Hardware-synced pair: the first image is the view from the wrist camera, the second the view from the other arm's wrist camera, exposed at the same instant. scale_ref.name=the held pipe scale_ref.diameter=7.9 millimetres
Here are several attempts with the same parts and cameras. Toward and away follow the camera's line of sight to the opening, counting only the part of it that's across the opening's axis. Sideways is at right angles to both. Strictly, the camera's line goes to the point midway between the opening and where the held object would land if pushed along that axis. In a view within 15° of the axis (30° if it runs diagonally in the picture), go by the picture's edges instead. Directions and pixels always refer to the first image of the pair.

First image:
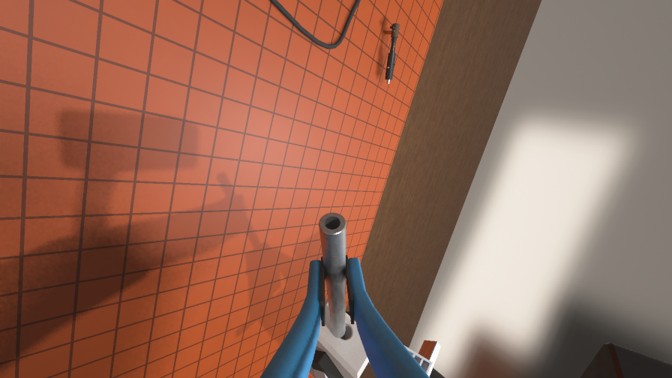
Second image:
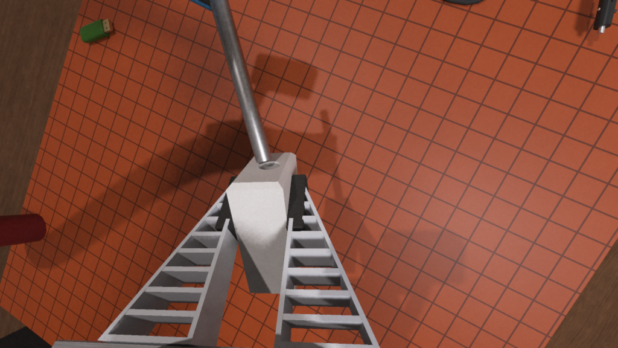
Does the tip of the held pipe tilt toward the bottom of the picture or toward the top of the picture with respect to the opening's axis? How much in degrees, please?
2 degrees up

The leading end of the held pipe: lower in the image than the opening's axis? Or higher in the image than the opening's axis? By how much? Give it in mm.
0.6 mm lower
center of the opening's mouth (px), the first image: (344, 330)
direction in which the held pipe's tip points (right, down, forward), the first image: [0.02, 0.70, 0.72]

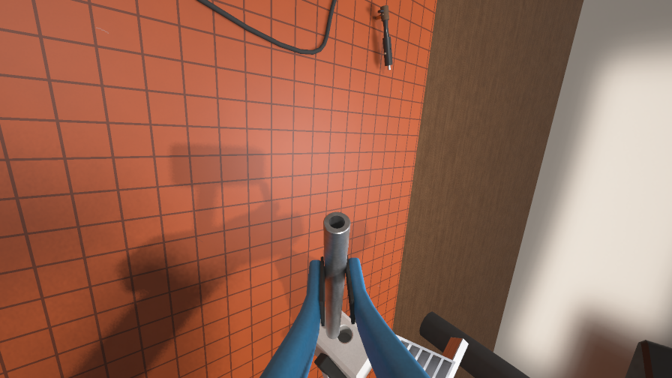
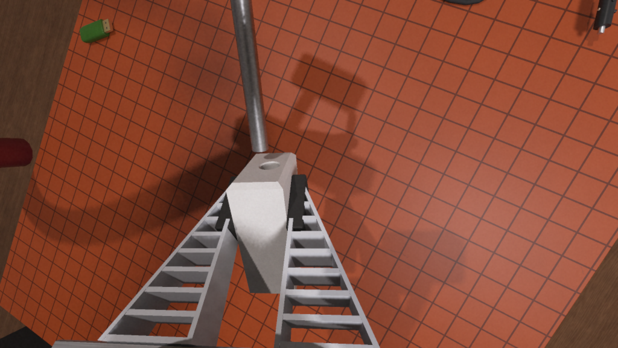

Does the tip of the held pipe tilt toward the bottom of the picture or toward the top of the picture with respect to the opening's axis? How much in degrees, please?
0 degrees

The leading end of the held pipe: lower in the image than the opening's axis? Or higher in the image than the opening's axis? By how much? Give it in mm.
0.5 mm lower
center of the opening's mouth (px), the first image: (344, 333)
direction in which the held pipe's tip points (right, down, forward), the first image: [-0.02, 0.70, 0.71]

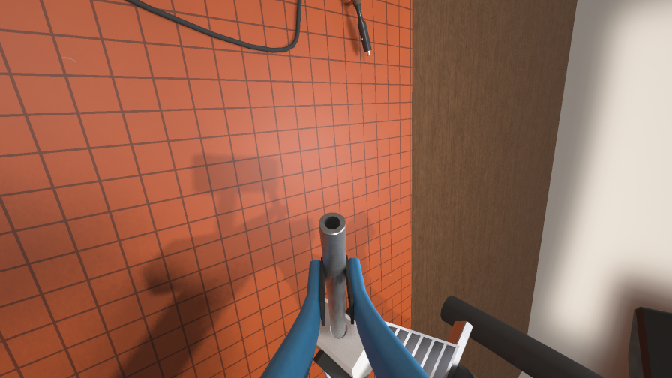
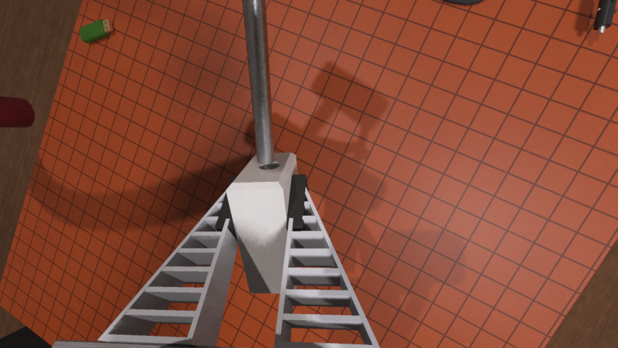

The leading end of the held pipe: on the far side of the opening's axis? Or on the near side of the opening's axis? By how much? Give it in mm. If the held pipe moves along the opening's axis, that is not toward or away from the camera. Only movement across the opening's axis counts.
1.4 mm to the near side
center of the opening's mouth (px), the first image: (338, 328)
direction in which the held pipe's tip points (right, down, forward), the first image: [0.02, 0.70, 0.72]

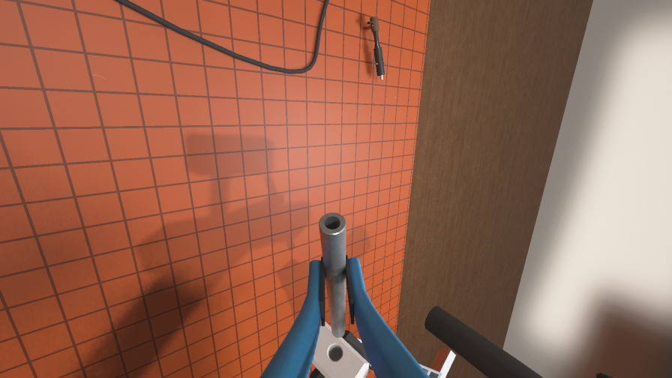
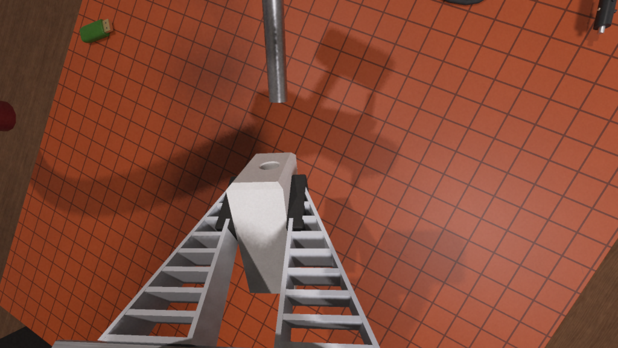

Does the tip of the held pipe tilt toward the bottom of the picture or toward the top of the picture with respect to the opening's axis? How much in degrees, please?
2 degrees down

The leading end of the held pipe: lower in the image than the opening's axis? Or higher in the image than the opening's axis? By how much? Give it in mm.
6.3 mm higher
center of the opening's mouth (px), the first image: (335, 352)
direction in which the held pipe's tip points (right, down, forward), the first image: [0.02, 0.70, 0.72]

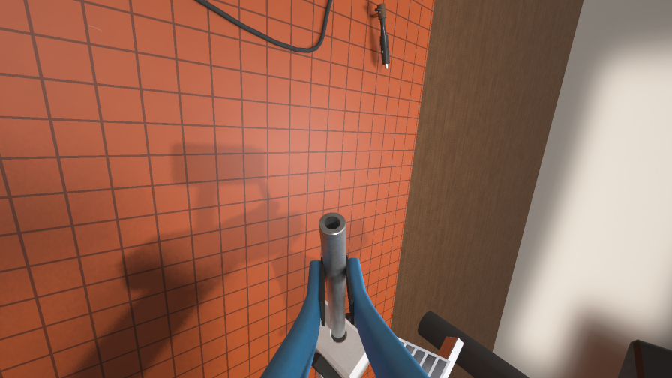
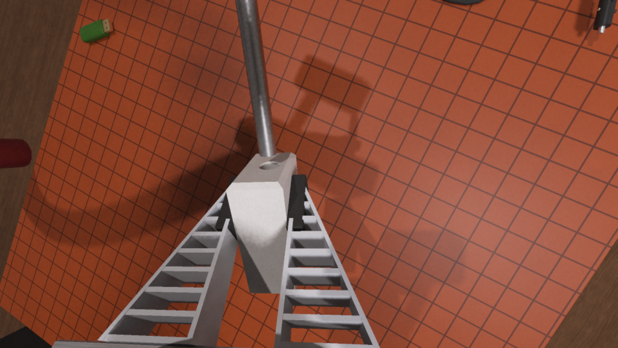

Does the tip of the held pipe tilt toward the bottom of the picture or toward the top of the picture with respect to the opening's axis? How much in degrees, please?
0 degrees

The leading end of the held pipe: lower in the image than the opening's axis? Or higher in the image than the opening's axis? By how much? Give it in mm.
0.0 mm
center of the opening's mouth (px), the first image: (338, 333)
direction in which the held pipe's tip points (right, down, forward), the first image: [0.02, 0.70, 0.72]

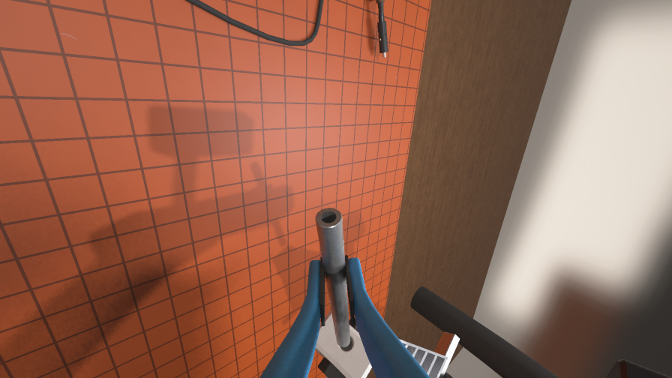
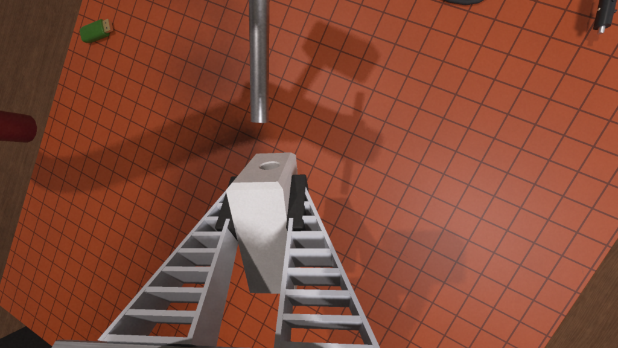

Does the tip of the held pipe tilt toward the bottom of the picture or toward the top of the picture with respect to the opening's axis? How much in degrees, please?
10 degrees down

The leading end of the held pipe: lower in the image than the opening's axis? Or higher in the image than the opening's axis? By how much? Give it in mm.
1.0 mm lower
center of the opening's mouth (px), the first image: (346, 342)
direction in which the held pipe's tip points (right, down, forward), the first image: [0.06, 0.74, 0.67]
